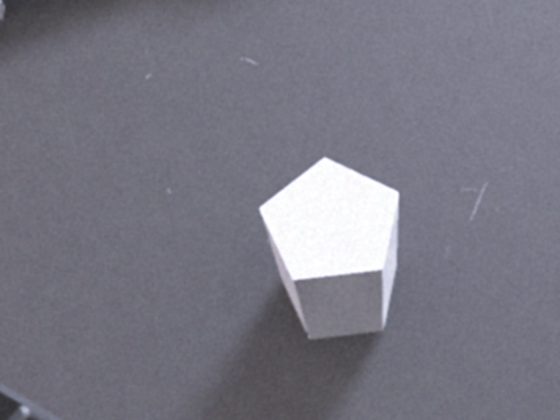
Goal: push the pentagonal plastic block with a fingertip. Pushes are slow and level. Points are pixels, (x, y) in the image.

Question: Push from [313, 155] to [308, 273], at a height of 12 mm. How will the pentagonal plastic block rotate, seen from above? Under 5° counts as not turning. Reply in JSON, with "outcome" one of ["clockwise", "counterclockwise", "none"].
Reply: {"outcome": "counterclockwise"}
